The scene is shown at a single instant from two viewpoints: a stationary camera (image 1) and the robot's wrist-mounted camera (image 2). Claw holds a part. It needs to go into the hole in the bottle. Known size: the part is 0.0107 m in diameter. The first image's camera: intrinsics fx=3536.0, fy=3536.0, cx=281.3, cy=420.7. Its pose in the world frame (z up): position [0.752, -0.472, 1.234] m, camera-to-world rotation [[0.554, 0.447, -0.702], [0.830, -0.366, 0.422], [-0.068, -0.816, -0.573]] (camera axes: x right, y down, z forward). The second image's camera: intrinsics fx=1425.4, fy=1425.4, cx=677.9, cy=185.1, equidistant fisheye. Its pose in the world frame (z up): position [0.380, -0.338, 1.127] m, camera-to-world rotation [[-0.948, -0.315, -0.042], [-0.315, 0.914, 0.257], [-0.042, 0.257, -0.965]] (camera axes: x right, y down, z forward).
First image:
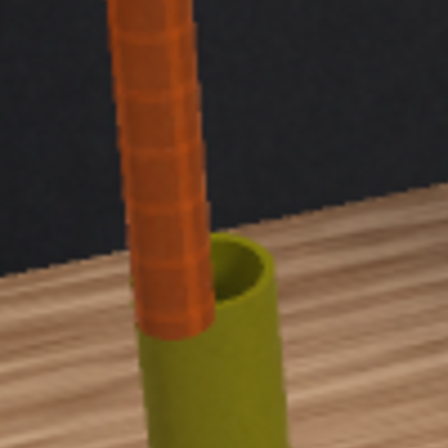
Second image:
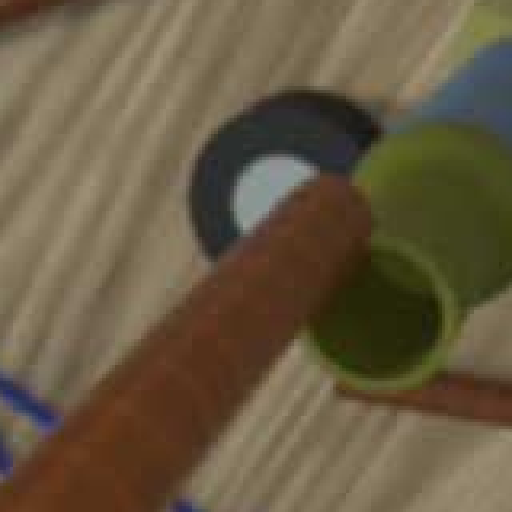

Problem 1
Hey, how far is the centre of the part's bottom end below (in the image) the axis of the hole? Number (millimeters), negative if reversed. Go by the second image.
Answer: -11

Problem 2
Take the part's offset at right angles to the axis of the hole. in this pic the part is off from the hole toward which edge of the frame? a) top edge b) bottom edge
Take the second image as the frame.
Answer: a

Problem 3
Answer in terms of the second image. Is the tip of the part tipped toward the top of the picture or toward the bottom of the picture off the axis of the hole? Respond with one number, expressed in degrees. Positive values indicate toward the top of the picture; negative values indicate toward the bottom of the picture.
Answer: 1
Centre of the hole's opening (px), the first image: (202, 271)
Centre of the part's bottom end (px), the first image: (175, 318)
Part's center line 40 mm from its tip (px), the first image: (153, 50)
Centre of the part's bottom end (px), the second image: (328, 219)
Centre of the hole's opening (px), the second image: (372, 313)
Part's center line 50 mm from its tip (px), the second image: (164, 405)
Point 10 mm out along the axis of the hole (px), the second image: (350, 344)
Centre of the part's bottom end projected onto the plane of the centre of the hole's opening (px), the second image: (329, 219)
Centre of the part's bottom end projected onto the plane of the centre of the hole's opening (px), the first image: (175, 319)

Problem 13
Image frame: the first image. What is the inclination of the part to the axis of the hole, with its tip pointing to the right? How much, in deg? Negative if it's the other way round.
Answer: -1
